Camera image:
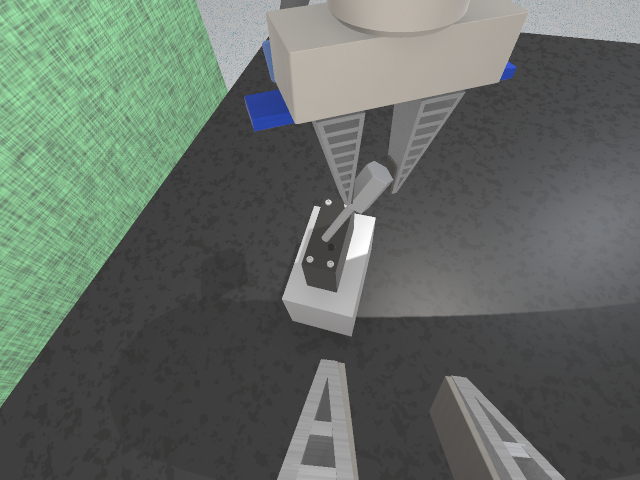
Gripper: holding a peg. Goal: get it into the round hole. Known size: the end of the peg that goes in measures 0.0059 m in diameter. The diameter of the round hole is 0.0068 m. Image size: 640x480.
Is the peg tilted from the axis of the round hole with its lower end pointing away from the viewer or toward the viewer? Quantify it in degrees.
8° toward

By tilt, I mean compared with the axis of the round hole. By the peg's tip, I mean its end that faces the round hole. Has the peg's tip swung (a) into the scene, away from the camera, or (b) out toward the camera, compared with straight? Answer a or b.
b

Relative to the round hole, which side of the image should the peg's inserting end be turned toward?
Right
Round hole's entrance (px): (330, 247)
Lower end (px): (325, 238)
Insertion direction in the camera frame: [0.08, 0.51, 0.86]
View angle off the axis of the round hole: 28°
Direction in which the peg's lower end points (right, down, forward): [-0.45, 0.58, 0.68]
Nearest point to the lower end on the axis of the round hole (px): (330, 237)
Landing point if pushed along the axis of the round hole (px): (326, 248)
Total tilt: 33°
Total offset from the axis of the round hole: 3.8 mm
